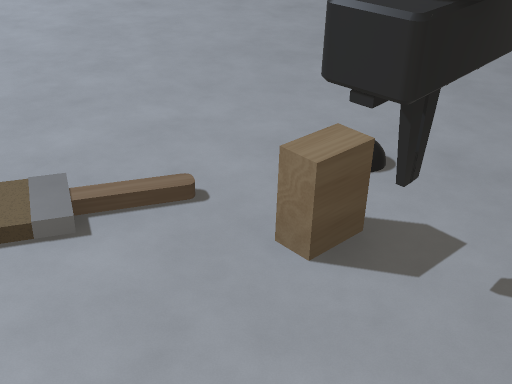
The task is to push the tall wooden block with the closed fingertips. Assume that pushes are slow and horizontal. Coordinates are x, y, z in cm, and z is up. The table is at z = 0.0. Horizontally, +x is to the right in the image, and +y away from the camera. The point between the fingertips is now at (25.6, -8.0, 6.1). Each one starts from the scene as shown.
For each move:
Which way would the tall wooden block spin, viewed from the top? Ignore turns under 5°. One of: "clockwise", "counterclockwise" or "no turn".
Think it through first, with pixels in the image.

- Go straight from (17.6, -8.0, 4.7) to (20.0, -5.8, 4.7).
Center of mass: (323, 190)
Path: (264, 201) to (302, 183)
Looking along the push, its line passes 0.1 cm right of the center of mass.
That leaves almost no lever to turn it.
Answer: no turn

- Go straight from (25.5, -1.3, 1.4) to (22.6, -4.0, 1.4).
Center of mass: (323, 190)
Path: (376, 195) to (338, 215)
Looking along the push, its line passes 0.6 cm left of the center of mass.
Pushing on the left turns it clockwise.
Answer: clockwise
